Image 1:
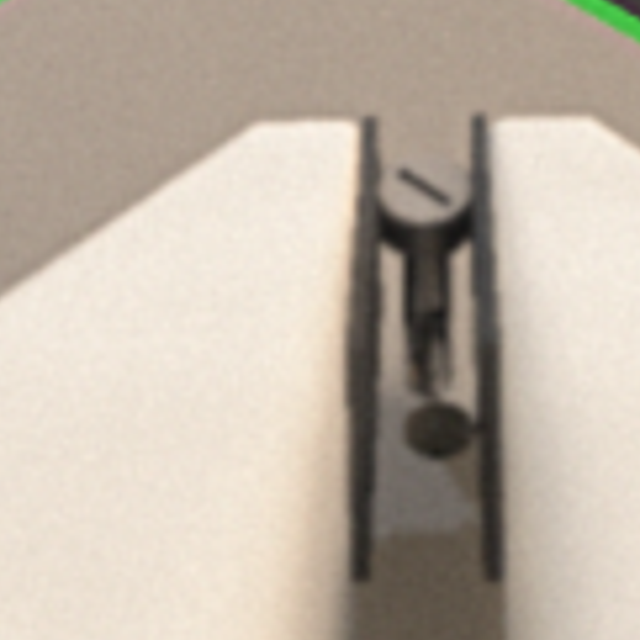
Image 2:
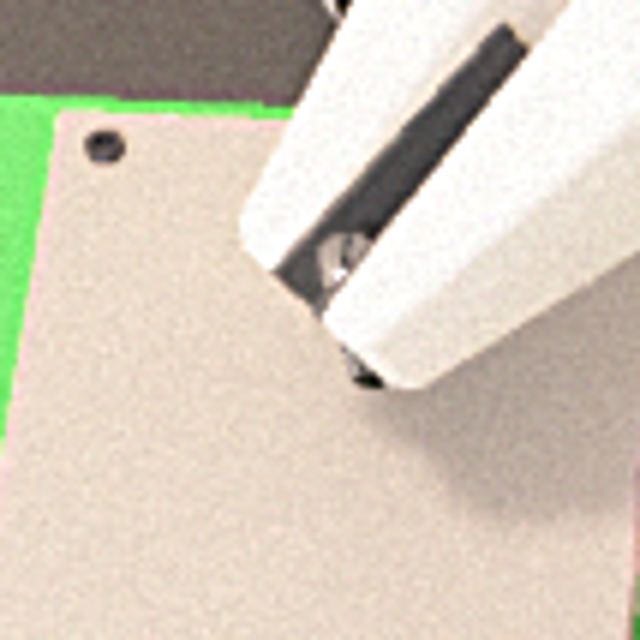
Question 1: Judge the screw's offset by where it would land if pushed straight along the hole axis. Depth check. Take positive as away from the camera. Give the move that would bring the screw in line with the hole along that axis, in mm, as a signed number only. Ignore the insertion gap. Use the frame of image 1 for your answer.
-1.7
